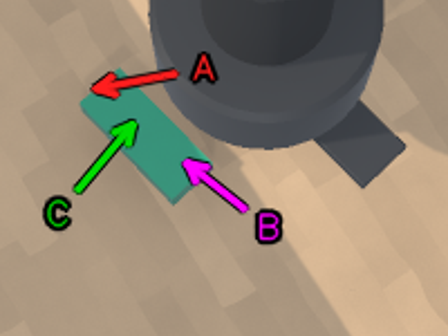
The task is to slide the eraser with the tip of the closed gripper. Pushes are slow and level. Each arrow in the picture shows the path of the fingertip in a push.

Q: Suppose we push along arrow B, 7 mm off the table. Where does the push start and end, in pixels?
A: From (244, 208) to (187, 163)

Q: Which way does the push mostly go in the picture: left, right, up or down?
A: left

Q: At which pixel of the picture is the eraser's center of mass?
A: (146, 136)

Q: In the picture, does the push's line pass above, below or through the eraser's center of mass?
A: Through it

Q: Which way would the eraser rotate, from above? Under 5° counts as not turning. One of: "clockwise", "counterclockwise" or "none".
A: none
